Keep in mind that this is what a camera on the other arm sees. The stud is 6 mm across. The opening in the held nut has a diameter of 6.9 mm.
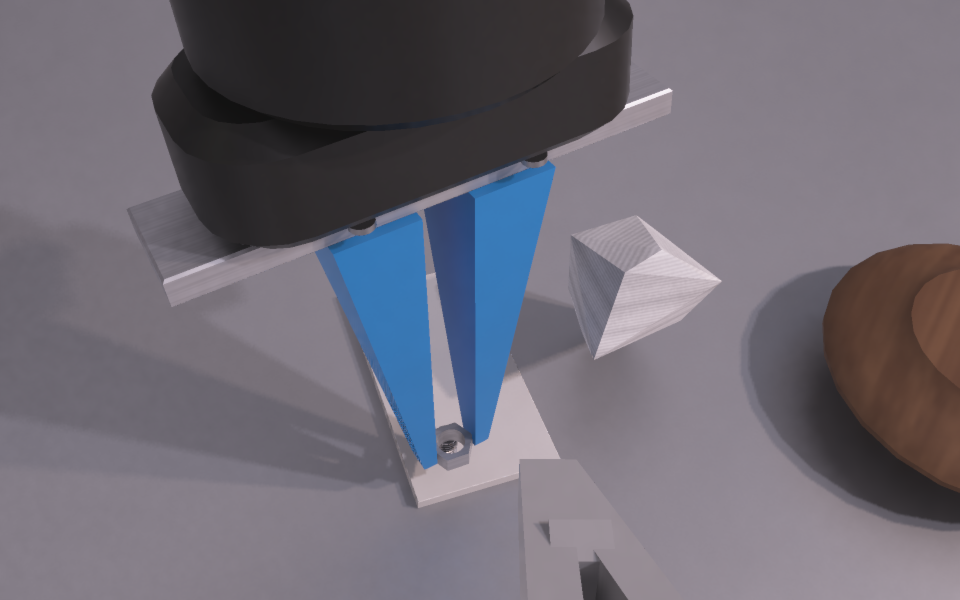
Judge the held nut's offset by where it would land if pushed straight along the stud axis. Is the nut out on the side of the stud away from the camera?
No
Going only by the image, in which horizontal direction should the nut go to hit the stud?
Leftward
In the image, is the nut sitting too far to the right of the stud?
Yes
